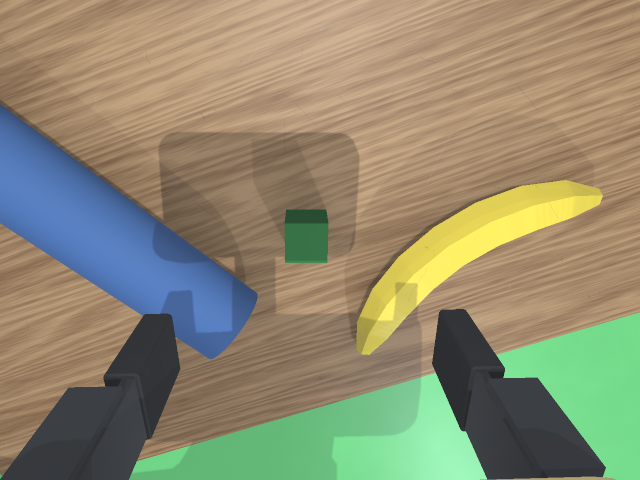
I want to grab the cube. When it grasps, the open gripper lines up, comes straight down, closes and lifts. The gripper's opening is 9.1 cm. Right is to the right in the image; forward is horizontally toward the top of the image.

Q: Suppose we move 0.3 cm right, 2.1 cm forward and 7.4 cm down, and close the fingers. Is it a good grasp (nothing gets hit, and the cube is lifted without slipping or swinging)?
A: Yes

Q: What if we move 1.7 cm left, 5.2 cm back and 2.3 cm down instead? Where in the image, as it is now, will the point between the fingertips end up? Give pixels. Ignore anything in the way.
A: [271, 406]

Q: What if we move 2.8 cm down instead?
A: [306, 299]

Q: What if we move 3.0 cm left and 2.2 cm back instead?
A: [227, 391]

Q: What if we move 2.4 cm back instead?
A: [308, 393]
